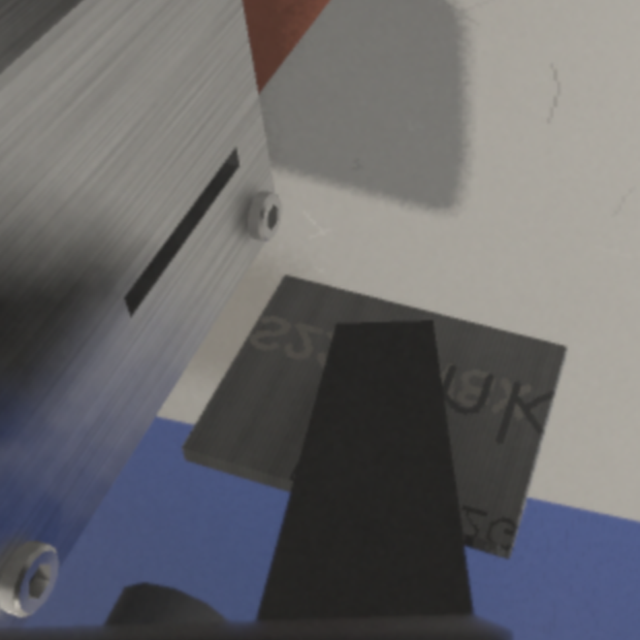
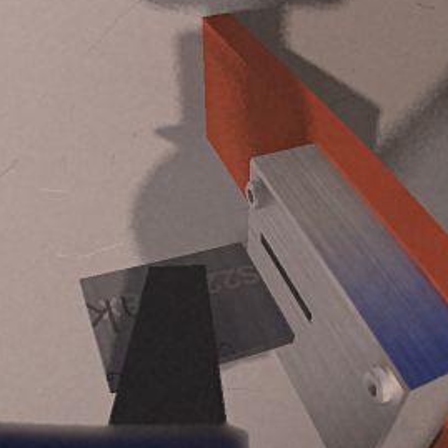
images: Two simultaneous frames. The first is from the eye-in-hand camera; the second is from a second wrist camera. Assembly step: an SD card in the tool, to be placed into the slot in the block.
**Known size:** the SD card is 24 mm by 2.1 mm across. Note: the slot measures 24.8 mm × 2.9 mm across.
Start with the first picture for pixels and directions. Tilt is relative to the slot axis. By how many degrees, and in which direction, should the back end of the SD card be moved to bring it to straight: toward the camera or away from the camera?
2°, toward the camera

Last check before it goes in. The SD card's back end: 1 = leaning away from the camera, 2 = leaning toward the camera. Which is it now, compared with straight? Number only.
1

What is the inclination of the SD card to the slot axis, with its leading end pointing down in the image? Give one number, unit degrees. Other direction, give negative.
-2
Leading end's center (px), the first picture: (237, 359)
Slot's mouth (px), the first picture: (187, 225)
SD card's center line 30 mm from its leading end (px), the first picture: (521, 439)
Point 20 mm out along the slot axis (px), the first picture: (365, 260)
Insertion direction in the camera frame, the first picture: [-0.95, -0.17, 0.25]
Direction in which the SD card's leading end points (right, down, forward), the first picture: [-0.95, -0.22, 0.22]
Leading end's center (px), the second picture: (266, 289)
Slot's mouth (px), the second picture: (284, 275)
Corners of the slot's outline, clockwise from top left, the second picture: (260, 231), (311, 314), (310, 323), (260, 241)
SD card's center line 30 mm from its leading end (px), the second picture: (104, 330)
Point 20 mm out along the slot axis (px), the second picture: (192, 302)
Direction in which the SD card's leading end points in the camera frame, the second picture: [0.94, -0.20, 0.26]
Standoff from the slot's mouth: 8.5 mm
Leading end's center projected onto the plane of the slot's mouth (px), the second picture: (307, 276)
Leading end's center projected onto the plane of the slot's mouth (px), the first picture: (164, 343)

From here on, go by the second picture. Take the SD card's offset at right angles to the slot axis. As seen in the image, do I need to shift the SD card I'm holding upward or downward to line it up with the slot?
upward

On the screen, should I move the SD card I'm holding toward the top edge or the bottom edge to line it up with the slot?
top
